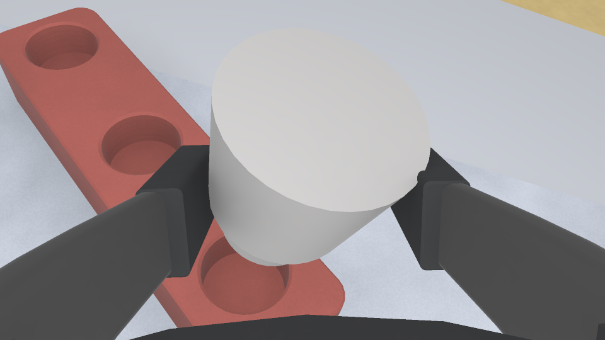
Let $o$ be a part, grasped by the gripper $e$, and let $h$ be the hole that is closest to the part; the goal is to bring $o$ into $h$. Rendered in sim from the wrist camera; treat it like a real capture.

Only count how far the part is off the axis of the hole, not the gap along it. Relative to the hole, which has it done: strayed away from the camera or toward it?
away
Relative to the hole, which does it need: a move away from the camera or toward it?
toward
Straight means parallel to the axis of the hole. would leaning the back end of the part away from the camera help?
yes
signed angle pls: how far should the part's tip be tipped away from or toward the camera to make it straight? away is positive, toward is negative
-3°
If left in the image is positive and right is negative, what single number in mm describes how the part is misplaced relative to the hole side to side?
-5.3 mm
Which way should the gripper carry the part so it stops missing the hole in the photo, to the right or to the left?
It should carry it to the left.
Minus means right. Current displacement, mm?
-5.3 mm
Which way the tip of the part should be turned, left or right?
It should be turned to the right.
